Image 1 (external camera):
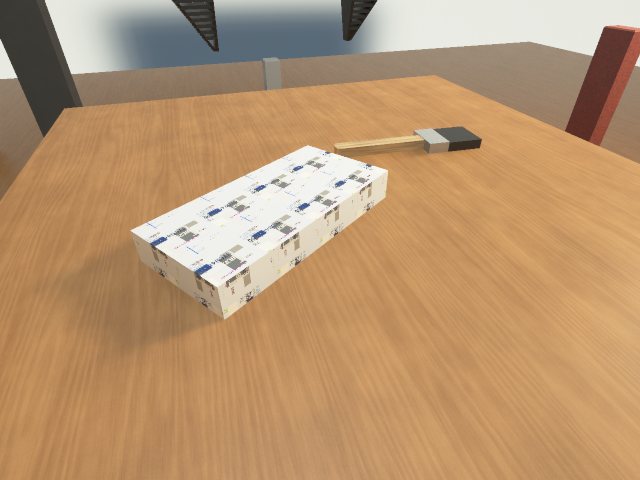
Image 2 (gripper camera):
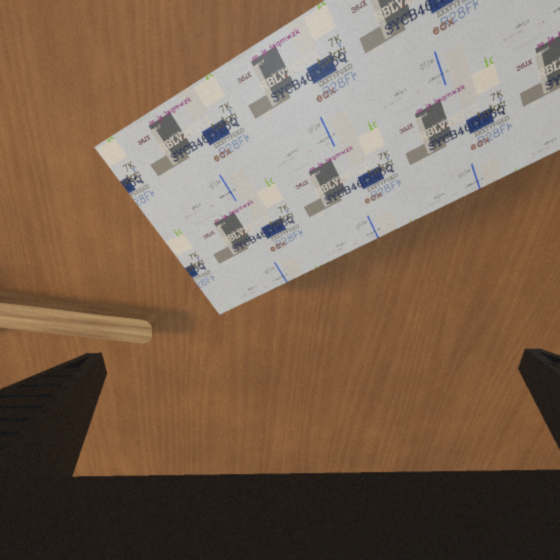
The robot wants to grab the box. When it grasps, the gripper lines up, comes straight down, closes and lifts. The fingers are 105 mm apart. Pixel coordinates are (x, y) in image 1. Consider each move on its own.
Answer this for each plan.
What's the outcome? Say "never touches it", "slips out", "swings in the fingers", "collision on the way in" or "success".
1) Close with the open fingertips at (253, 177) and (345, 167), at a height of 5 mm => slips out
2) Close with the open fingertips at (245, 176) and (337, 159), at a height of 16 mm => slips out
